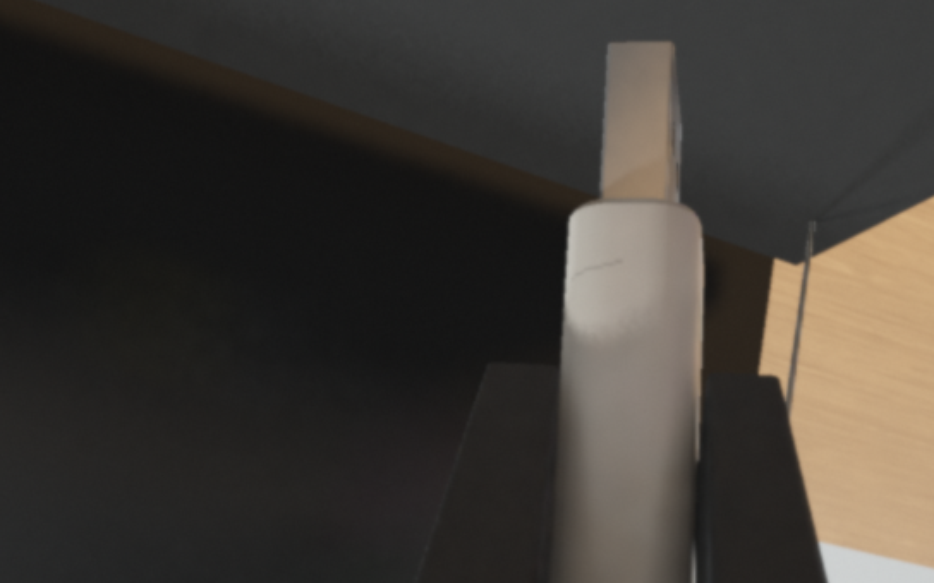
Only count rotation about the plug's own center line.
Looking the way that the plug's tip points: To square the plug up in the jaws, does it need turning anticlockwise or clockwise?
Clockwise

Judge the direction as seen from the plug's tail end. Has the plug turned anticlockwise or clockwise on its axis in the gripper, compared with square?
Anticlockwise

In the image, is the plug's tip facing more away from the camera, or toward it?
Away
